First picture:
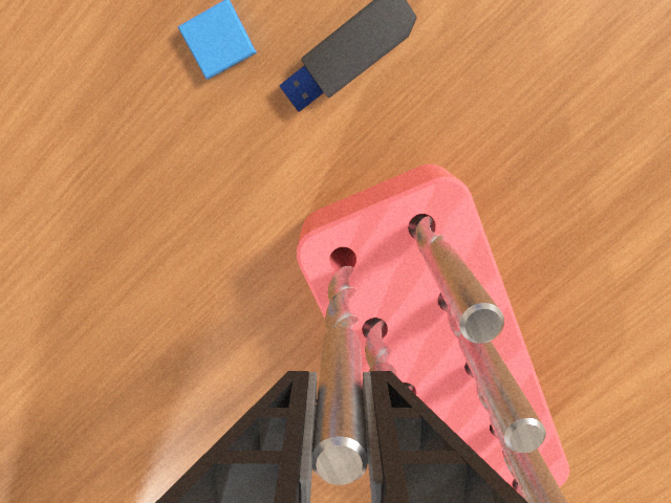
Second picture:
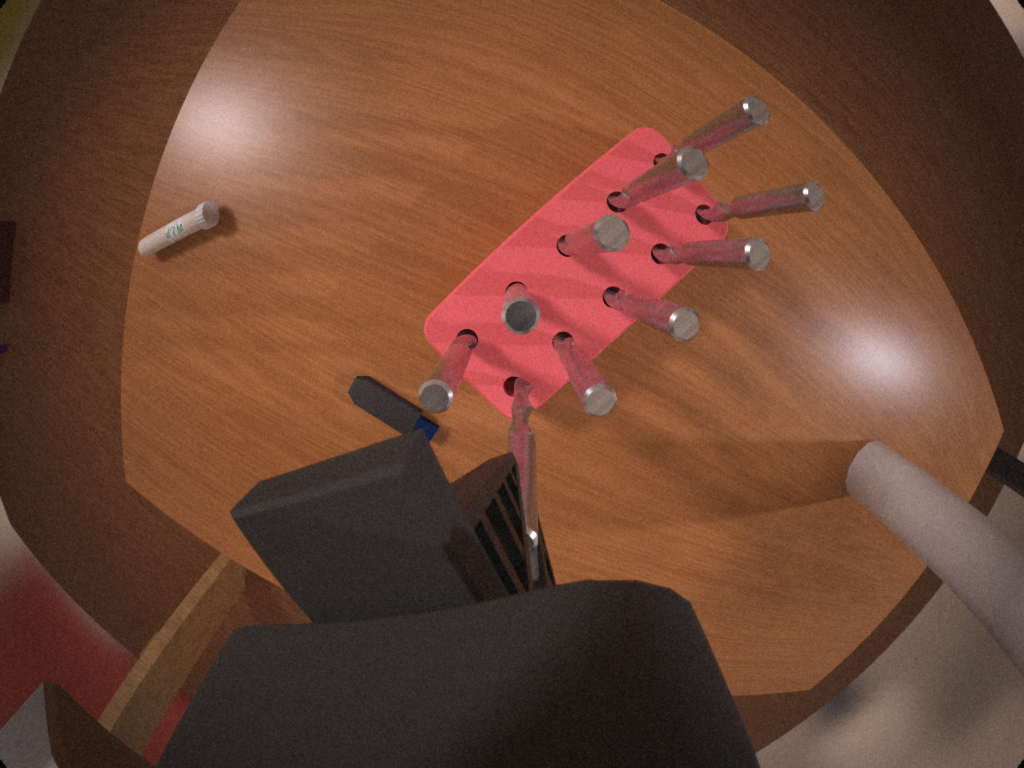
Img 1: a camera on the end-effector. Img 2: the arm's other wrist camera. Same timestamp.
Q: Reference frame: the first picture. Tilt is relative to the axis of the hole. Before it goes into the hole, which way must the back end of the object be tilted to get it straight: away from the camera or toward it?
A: The back end must be tilted 3° away from the camera.

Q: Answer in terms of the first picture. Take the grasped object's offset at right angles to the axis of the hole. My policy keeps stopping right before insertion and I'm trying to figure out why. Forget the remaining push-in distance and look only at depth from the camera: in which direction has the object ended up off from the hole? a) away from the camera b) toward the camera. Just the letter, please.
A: a

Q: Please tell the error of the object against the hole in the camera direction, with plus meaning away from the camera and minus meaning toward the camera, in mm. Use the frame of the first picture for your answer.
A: +5.0 mm
